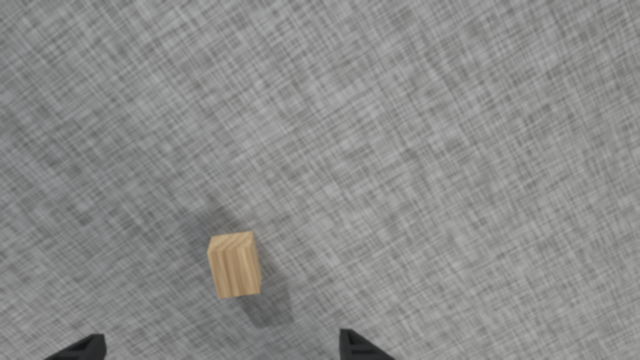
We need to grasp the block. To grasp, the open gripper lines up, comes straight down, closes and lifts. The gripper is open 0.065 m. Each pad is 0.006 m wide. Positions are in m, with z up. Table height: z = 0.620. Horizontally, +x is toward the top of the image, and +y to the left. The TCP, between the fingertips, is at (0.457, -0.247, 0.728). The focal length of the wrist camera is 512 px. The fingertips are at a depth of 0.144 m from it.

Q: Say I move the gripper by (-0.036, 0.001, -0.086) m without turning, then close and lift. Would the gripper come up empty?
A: Yes.

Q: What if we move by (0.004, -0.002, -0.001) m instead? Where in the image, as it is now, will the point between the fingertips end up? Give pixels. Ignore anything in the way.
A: (232, 325)

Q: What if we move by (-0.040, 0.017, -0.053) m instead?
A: (204, 330)

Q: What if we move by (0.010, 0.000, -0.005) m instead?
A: (224, 299)

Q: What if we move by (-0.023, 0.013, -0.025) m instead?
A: (200, 345)

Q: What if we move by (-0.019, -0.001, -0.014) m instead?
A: (236, 358)
